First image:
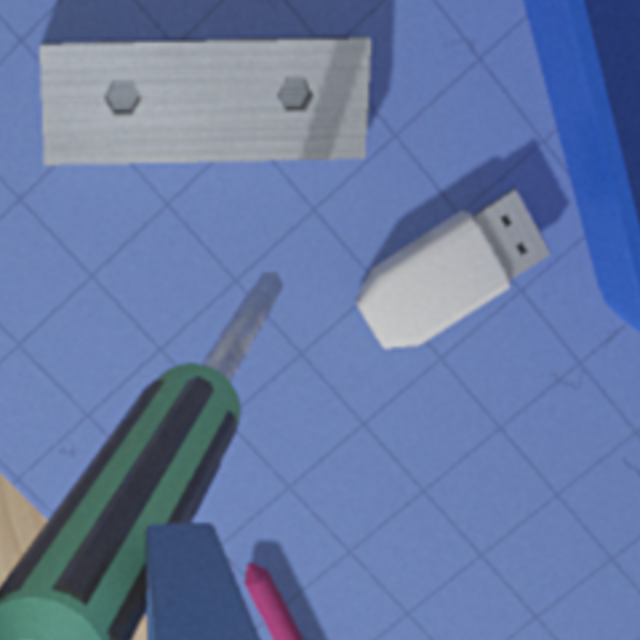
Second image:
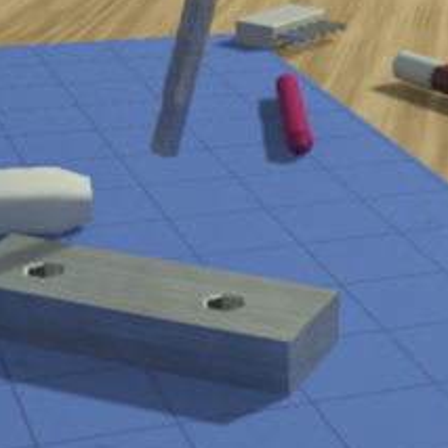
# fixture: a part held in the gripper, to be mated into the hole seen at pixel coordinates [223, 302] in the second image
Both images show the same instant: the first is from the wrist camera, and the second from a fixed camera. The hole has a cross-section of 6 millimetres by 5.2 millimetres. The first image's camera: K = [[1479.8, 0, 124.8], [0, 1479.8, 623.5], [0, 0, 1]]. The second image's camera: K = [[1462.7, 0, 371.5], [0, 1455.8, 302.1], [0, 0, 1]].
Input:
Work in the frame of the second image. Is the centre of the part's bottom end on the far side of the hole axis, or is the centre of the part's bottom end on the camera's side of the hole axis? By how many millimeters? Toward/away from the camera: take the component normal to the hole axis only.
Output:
39.0 mm to the far side

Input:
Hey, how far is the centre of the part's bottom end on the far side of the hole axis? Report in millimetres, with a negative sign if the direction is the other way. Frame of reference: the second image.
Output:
39.0

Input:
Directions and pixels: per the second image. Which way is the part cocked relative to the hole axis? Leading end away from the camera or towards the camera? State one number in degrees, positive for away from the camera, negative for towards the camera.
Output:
5

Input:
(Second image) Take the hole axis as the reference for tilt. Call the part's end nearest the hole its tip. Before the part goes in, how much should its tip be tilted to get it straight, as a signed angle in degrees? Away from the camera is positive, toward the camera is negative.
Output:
-5°

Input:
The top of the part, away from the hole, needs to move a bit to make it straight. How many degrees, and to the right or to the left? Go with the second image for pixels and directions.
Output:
14° to the left

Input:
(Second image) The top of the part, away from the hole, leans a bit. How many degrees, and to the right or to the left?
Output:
14° to the right

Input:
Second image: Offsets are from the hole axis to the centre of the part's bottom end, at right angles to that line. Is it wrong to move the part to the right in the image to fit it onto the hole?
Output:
No

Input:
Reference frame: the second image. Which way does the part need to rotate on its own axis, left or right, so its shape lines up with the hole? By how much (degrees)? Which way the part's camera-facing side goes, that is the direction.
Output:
0°
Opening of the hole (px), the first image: (123, 97)
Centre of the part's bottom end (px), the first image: (270, 284)
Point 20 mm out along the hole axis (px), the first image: (125, 109)
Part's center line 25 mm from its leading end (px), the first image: (247, 322)
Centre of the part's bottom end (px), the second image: (163, 152)
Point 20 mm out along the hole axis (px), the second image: (223, 175)
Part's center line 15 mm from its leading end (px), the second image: (183, 70)
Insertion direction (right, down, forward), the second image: [-0.04, 0.91, 0.40]
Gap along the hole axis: 10.7 mm
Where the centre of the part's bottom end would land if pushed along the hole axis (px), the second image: (164, 211)
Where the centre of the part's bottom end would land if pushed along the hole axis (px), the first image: (263, 271)
